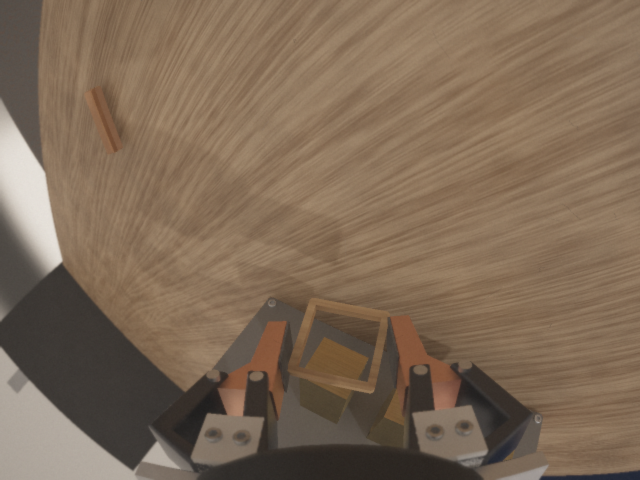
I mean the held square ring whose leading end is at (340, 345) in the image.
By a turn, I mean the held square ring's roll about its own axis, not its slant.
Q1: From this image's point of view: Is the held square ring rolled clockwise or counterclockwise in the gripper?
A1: clockwise
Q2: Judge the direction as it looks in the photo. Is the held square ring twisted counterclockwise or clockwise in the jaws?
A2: clockwise
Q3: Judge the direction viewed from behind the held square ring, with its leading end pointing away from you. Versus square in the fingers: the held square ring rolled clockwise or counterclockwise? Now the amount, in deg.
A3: clockwise, 15.4 degrees
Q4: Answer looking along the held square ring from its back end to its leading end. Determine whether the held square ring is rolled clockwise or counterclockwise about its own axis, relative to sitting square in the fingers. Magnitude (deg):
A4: clockwise, 15.4 degrees
